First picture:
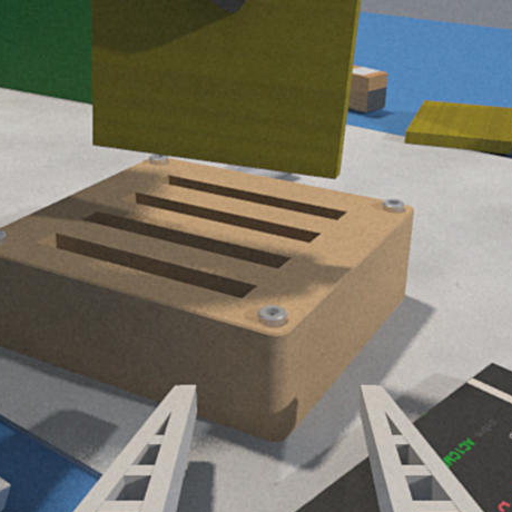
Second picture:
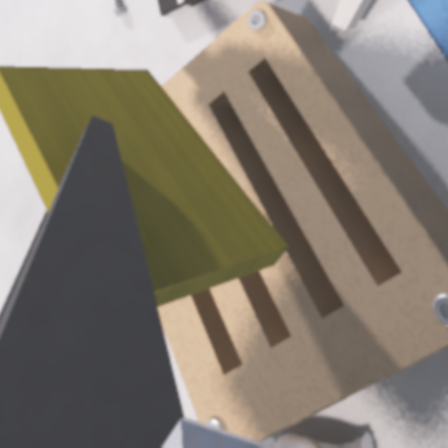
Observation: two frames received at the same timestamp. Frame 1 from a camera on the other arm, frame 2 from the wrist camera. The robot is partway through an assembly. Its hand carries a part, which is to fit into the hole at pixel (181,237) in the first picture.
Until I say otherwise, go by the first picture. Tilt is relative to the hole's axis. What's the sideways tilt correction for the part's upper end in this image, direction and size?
Left, 5.4°

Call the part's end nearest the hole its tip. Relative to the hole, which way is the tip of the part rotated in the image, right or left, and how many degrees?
Left, 5.4 degrees

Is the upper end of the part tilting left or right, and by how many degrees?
Right, 5.4 degrees

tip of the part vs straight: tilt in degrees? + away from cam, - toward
-7.1°

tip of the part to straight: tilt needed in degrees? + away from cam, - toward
+7.1°

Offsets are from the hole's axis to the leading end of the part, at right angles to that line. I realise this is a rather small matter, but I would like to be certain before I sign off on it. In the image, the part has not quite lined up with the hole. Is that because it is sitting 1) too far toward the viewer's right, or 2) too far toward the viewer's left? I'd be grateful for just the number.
1

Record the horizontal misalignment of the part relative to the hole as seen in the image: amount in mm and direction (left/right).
9 mm right

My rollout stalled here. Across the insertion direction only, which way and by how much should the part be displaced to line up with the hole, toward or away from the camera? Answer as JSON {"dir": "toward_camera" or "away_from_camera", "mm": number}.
{"dir": "away_from_camera", "mm": 7}

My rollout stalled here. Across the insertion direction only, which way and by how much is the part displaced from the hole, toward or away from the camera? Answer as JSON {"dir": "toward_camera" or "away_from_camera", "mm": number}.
{"dir": "toward_camera", "mm": 7}
